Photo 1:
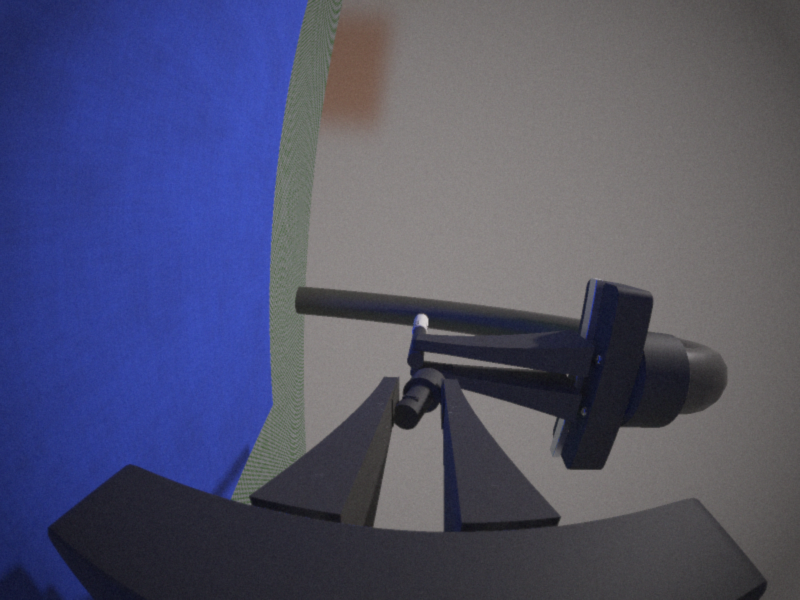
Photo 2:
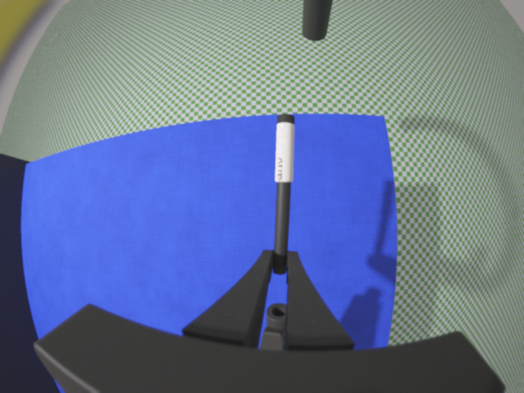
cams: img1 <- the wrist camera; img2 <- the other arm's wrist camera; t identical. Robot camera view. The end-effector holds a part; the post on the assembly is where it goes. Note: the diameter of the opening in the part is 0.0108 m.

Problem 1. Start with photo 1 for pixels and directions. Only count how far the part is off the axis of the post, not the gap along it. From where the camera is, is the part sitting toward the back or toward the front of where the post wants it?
back

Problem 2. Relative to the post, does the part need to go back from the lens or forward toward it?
Forward toward the lens, 2 mm.

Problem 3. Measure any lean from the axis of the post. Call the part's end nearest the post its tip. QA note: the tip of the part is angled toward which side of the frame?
Right

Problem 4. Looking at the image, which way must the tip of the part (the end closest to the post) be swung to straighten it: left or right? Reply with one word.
left

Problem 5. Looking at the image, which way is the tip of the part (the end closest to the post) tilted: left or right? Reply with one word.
right

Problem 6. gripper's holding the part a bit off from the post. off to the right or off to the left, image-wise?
to the right

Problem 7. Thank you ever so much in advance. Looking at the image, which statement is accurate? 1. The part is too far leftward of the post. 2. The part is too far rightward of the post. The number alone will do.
2
